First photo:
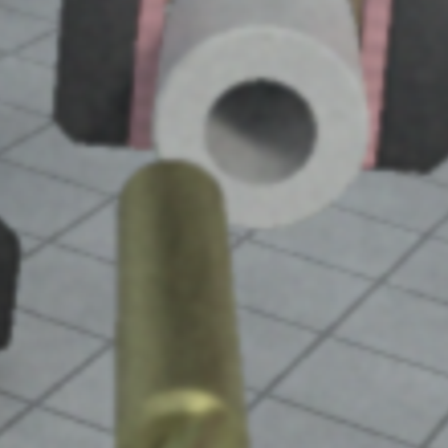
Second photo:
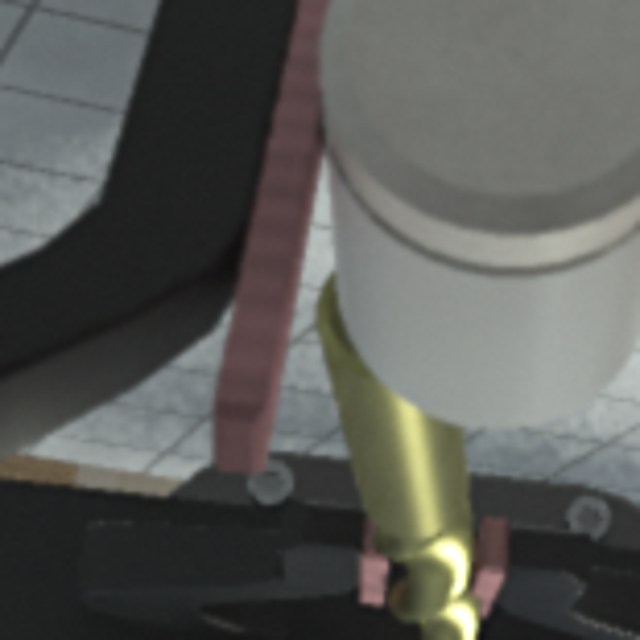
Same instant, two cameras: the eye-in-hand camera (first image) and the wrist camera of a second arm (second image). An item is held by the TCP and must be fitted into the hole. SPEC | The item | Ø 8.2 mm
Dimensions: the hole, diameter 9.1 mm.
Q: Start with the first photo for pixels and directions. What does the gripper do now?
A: Swing the item's back end 3° left, pivoting on its leading end. Move the item 7 mm right and 2 mm to the near side. Then slide it straight in.
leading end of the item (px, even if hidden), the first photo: (171, 204)
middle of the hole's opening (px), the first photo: (260, 132)
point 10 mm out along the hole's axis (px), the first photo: (260, 179)
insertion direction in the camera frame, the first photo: [0.04, -0.47, 0.88]
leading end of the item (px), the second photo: (381, 308)
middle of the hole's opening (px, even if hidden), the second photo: (493, 275)
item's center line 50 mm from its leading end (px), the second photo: (422, 531)
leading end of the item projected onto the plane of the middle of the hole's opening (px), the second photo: (379, 231)
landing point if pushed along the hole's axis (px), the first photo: (176, 147)

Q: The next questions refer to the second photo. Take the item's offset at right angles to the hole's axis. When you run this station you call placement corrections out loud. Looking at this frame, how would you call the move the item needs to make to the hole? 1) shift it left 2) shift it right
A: 2

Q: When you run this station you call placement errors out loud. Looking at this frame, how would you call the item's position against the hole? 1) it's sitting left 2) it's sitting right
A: 1
